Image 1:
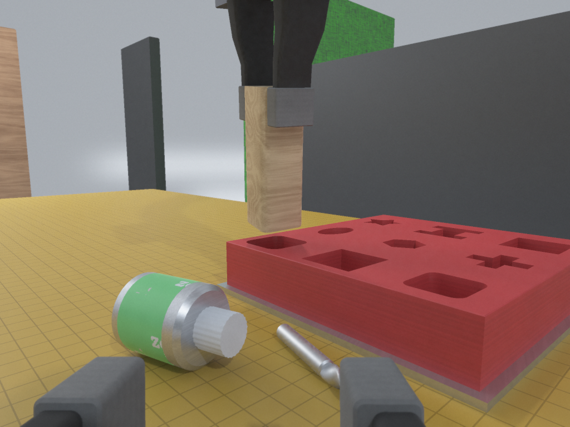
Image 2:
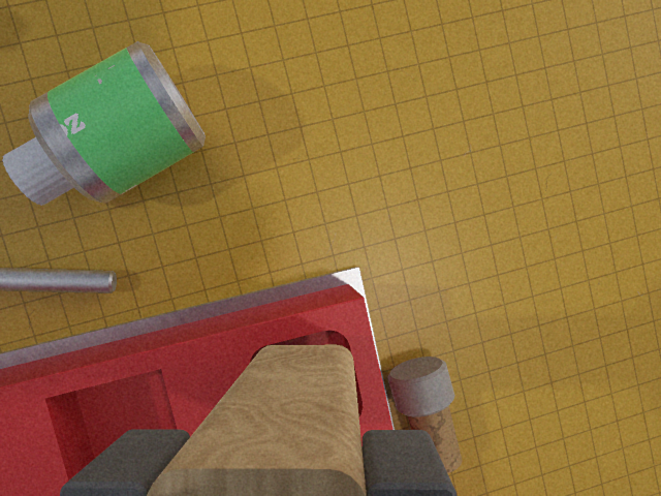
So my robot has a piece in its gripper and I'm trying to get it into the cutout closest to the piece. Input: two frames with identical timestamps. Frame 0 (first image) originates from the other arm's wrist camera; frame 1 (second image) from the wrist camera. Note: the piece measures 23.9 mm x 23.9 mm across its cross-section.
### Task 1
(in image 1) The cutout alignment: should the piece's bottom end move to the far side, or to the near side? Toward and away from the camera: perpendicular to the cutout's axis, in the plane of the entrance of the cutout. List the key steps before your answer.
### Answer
Image 1: leading end at [274, 223], cutout at [276, 242]
Image 2: leading end at [304, 394], cutout at [306, 387]
Let g be the gap along the axis, d the offset away from image 1's camera, and s the offset to the right in image 1
s ≈ -1.3 mm
In image 1 it looks 10.3 mm out along the axis: 0.98 g + 0.22 d = 10.3
In image 2 it looks -0.9 mm across the axis (right is positive): 0.75 d - 0.66 s = -0.9
Solving: g = 11.0 mm, d = -2.3 mm
Answer: far side
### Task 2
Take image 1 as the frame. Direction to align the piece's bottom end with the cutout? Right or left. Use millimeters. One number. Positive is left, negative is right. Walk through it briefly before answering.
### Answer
Leading end at [274, 223], cutout at [276, 242]
Gap along the axis ≈ 11.1 mm
Pushed straight in, it lands at [274, 242]
Its miss has a component of 2.3 px left
Scale that way ≈ 1.81 px/mm
Offset = 2.3 / 1.81 = 1.3 mm
Answer: -1.3
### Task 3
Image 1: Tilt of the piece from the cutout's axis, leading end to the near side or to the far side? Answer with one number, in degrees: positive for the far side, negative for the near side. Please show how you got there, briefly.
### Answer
If it were straight, the piece would be seen about 80° from end-on
It's seen about 70° from end-on
Its tail end leans 80 - 70 = 10° to the near side, so its leading end points to the far side
Answer: 10
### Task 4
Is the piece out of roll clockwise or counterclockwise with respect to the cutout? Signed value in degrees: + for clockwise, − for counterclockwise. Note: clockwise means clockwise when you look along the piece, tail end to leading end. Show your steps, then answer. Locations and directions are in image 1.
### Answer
Across its leading end, its midline runs from [254, 226] to [293, 219]
Matched to the cutout, that would run from [256, 228] to [290, 218]
So it's rolled about 13° clockwise
Answer: 13
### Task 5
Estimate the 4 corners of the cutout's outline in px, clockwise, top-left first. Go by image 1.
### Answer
[242, 241], [279, 235], [311, 242], [273, 250]
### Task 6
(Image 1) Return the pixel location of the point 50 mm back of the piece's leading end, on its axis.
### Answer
[273, 130]
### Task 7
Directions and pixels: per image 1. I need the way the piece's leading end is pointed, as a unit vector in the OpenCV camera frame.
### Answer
[-0.01, 0.95, 0.31]
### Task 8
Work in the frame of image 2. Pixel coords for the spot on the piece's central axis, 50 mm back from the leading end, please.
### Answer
[280, 488]
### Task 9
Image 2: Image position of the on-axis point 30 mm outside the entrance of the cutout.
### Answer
[319, 435]
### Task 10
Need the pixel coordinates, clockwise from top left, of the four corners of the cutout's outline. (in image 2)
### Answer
[244, 351], [345, 325], [366, 421], [268, 448]
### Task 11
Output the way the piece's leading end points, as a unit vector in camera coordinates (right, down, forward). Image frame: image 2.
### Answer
[0.02, 0.00, 1.00]
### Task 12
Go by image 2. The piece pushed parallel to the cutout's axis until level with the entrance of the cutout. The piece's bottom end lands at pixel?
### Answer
[301, 379]
